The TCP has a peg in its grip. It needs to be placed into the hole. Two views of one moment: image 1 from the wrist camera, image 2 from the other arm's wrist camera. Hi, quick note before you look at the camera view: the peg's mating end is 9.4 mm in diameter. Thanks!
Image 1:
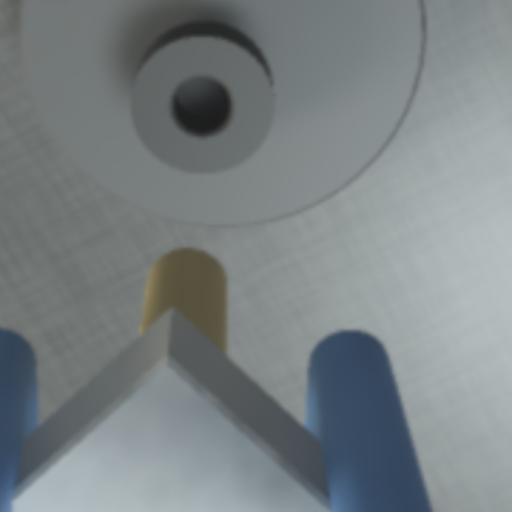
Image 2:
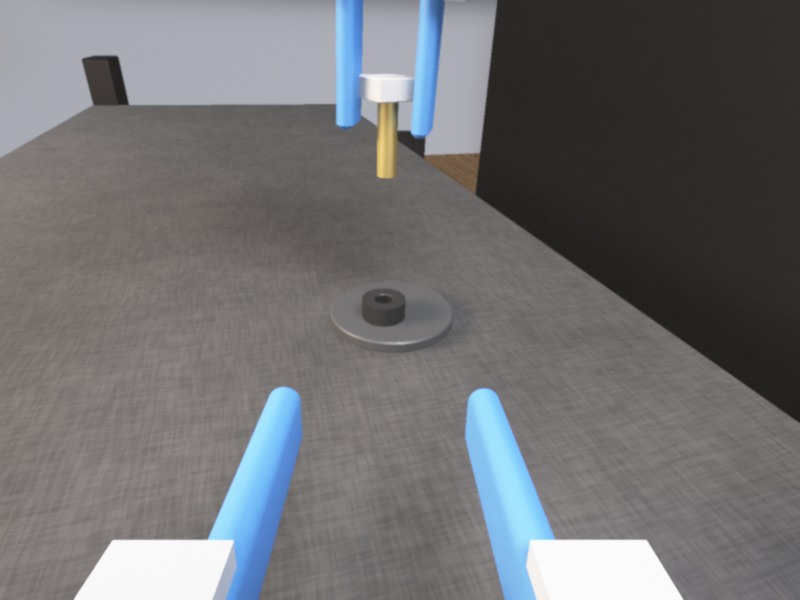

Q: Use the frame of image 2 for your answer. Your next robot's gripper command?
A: It's lined up and straight, so slide it straight in.
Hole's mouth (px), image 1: (202, 106)
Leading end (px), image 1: (187, 284)
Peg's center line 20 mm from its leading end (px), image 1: (180, 371)
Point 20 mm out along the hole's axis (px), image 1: (198, 146)
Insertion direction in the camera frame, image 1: [0.02, -0.30, 0.95]
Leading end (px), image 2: (386, 175)
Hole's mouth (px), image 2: (383, 298)
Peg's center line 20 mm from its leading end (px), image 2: (387, 132)
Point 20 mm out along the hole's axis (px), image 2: (384, 265)
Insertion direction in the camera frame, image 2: [-0.03, 0.87, 0.49]
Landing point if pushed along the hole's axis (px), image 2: (384, 298)
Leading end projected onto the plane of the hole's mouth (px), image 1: (202, 106)

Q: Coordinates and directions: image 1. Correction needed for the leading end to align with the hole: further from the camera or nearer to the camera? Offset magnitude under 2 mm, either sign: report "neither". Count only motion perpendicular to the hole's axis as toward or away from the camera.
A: neither

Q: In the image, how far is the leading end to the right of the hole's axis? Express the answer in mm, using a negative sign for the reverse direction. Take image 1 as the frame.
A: 0
